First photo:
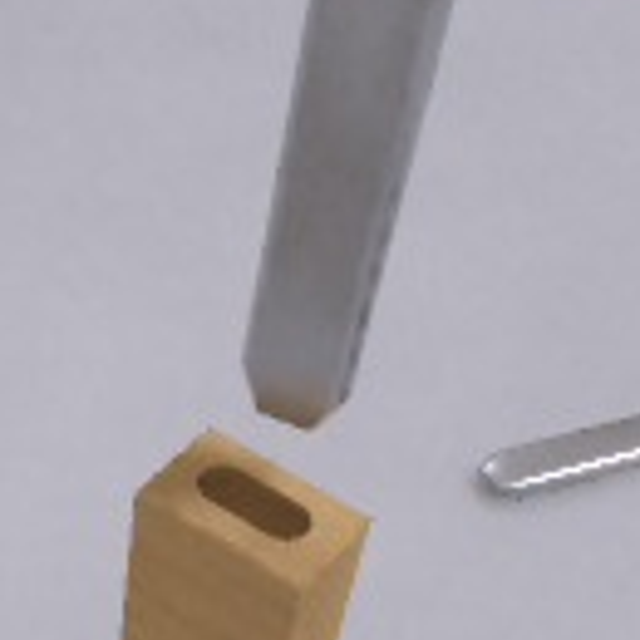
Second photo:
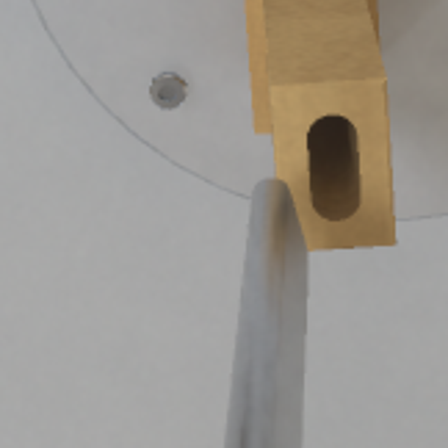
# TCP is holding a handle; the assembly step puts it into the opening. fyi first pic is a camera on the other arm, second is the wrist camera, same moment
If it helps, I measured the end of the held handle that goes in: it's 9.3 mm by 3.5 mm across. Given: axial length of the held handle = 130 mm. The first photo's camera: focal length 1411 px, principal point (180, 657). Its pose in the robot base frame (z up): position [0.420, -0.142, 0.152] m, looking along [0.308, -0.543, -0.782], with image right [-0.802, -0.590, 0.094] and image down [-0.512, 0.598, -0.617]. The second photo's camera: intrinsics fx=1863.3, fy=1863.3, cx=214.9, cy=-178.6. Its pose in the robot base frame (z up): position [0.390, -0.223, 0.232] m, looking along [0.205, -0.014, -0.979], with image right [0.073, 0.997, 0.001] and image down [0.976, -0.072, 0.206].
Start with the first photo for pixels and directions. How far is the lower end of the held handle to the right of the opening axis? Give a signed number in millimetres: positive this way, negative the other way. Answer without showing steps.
1.3
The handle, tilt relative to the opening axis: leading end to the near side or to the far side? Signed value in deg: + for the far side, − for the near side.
-3.9
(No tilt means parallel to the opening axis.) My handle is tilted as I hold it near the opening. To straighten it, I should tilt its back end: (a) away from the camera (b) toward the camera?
b
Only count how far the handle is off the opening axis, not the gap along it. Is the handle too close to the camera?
No.
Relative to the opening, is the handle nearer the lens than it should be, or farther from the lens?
Farther
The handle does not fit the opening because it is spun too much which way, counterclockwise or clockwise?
counterclockwise
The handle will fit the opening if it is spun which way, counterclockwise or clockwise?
clockwise
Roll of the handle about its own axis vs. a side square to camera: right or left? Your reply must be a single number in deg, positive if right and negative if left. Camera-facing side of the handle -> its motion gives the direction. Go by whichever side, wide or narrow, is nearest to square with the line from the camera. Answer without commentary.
-13.4
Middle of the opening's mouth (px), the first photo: (254, 502)
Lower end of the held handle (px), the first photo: (287, 415)
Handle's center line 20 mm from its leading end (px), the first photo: (337, 193)
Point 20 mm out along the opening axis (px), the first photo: (291, 305)
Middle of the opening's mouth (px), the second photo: (334, 168)
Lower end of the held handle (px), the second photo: (281, 206)
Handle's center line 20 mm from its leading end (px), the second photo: (274, 313)
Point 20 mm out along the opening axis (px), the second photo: (349, 262)
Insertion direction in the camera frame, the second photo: [0.00, -0.21, 0.98]
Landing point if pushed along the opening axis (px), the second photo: (279, 183)
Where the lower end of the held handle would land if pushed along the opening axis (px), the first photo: (277, 463)
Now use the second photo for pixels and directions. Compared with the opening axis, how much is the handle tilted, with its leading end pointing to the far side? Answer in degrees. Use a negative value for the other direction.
-0.7
